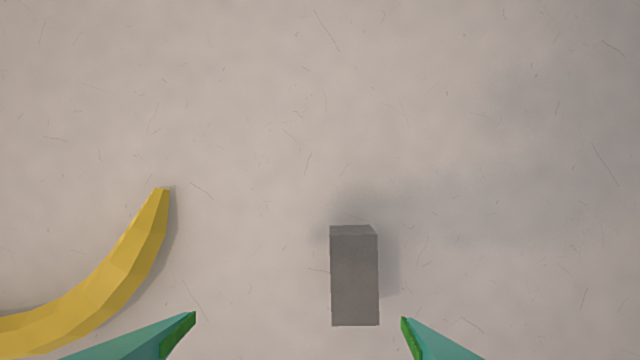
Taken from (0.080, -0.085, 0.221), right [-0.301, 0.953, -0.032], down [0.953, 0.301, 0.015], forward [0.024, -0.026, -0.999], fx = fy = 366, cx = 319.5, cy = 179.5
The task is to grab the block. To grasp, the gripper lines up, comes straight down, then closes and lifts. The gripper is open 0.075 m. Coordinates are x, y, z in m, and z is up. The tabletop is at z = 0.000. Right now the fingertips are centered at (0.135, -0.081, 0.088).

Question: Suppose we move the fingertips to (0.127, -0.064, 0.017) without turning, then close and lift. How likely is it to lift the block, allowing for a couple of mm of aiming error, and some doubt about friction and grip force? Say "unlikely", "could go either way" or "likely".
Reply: likely
